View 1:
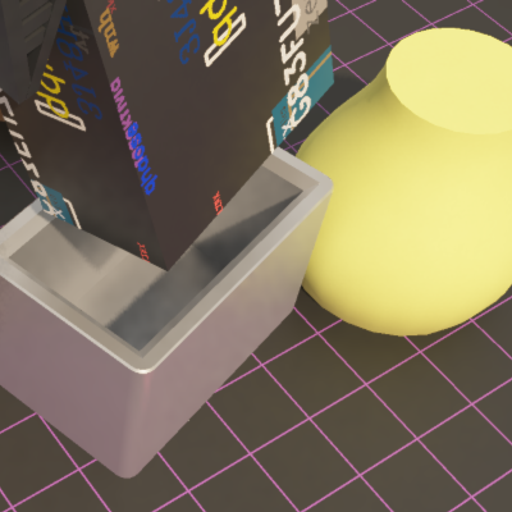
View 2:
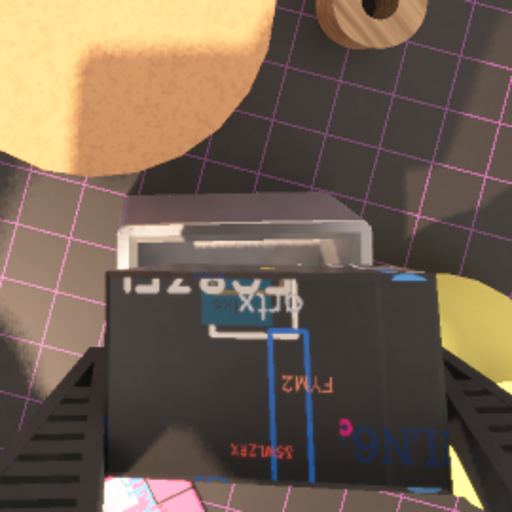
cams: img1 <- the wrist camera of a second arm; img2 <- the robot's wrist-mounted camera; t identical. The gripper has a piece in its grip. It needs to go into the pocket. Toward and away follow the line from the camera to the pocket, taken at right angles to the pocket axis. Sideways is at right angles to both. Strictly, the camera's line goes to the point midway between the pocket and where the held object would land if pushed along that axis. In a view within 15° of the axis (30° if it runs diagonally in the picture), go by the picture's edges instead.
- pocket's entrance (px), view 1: (160, 216)
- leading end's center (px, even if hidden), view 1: (189, 151)
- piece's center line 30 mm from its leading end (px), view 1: (154, 13)
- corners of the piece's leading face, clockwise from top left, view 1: (207, 49), (326, 88), (167, 268), (52, 212)
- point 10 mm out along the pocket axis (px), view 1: (166, 178)
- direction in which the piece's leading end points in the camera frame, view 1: [0.27, 0.54, 0.79]
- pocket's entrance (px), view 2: (246, 308)
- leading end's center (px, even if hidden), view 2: (276, 332)
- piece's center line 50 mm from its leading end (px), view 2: (270, 364)
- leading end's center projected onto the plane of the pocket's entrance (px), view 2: (267, 311)
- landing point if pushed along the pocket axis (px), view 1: (180, 203)
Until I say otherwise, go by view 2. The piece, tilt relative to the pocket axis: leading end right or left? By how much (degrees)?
right, 4 deg
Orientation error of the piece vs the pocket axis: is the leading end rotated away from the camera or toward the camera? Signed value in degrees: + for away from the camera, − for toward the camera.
16
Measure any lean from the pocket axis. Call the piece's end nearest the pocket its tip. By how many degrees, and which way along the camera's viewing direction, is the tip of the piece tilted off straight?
16° away from the camera
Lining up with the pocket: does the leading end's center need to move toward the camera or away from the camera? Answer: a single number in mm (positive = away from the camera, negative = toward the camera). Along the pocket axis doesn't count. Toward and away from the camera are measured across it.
-2.6
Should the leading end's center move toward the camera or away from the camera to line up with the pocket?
toward
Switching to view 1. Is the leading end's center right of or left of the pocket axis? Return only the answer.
right
